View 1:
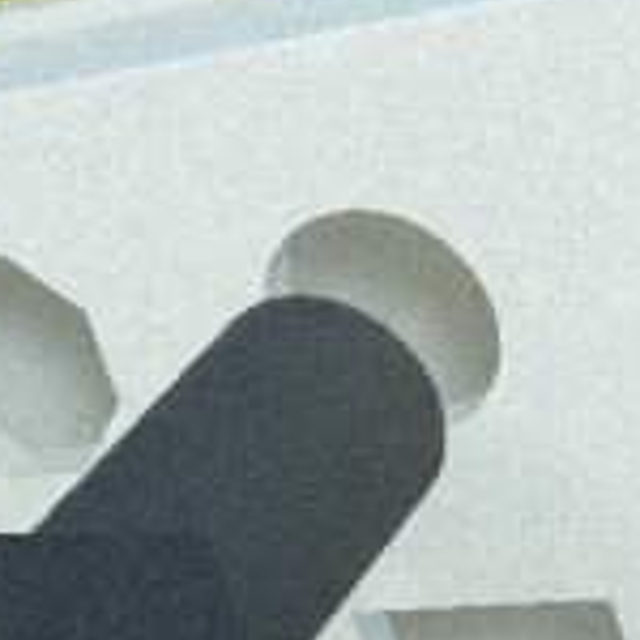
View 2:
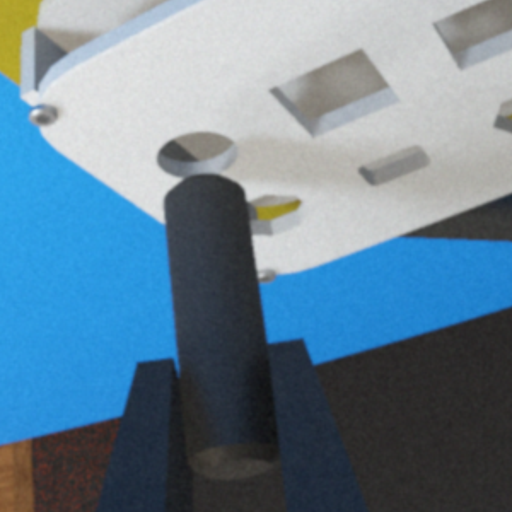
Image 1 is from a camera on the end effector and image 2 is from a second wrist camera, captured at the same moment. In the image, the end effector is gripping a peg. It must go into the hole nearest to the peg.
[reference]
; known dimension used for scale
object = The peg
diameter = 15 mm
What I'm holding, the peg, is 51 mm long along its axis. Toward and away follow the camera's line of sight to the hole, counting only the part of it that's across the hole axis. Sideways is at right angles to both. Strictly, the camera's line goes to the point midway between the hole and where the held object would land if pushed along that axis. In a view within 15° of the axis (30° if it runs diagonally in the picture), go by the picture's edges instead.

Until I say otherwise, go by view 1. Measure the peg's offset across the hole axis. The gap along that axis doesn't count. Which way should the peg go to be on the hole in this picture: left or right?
left
